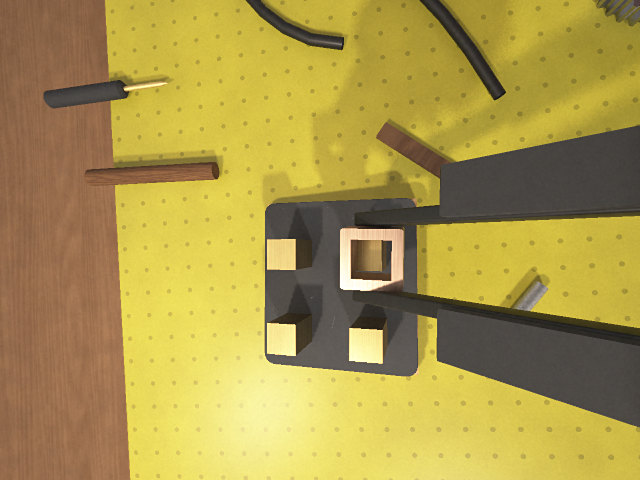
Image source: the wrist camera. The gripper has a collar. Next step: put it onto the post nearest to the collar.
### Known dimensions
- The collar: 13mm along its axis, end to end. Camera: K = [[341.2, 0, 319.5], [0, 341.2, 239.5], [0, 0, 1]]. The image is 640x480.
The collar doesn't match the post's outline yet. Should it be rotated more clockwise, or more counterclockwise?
It should be rotated more counterclockwise.
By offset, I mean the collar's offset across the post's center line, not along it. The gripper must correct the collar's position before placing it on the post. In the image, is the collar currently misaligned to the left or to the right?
To the right
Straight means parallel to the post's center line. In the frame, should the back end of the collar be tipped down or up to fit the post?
up
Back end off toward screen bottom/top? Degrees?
Toward screen bottom, 8°
